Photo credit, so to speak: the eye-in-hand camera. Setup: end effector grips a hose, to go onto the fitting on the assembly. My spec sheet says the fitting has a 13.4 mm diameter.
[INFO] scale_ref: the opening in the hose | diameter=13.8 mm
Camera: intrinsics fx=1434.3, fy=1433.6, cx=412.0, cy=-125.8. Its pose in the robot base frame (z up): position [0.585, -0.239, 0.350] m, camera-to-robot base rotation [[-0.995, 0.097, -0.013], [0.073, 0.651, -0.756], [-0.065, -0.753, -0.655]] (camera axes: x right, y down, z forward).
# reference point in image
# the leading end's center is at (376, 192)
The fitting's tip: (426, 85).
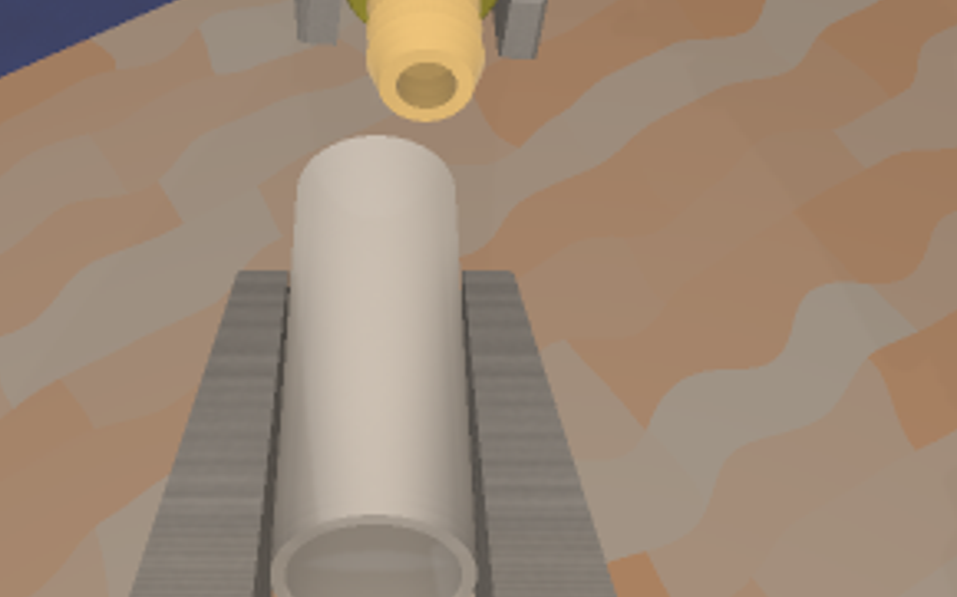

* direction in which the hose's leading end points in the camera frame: [-0.02, -0.54, 0.84]
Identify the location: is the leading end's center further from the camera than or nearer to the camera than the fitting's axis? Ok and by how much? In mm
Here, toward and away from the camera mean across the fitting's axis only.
further, 1.7 mm
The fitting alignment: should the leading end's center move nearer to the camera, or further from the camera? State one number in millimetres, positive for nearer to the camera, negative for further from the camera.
1.7
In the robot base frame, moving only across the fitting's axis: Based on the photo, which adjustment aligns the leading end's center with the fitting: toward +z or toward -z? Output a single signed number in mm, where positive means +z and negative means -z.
1.4
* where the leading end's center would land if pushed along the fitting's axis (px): (376, 98)
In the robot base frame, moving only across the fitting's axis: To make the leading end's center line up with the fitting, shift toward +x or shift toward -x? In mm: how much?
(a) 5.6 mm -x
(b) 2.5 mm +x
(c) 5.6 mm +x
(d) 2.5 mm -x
a
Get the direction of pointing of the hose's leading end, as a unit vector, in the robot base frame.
[-0.05, -0.99, -0.14]
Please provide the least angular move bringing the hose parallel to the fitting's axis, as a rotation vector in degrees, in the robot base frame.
[0, 0, 0]
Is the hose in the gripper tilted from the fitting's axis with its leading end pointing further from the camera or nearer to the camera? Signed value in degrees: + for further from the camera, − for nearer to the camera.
0
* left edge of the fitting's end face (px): (378, 86)
